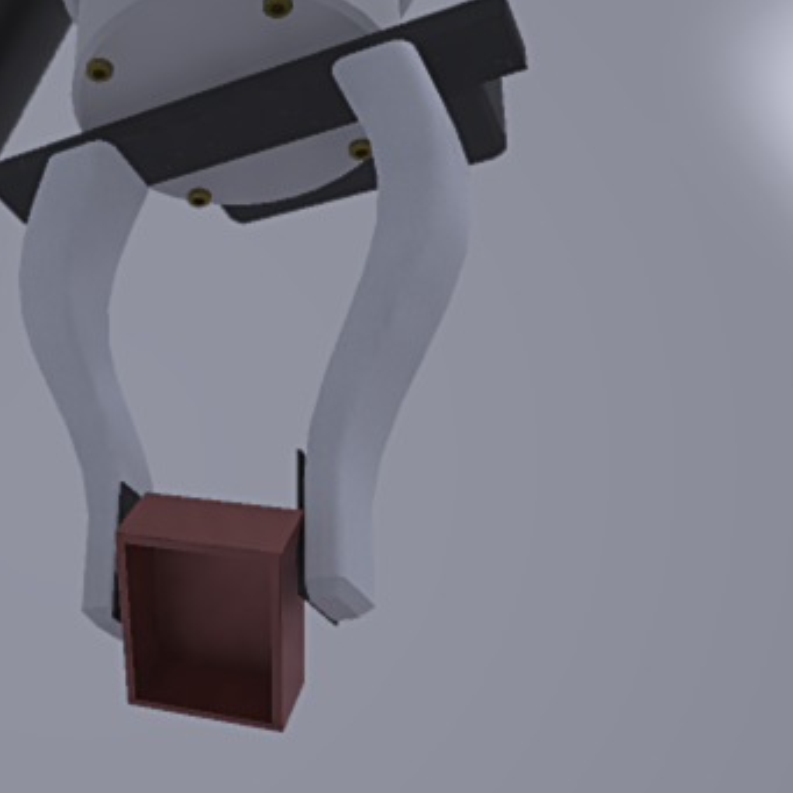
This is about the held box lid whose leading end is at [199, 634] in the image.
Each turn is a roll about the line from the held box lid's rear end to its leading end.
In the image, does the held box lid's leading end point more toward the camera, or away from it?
toward

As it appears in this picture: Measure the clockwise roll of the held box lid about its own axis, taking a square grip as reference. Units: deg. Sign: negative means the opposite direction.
17.0

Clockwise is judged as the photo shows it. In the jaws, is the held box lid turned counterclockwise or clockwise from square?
clockwise

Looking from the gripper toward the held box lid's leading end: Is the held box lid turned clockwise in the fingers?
no

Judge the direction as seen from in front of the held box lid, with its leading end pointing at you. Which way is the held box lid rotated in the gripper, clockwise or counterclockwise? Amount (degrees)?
clockwise, 17.0 degrees
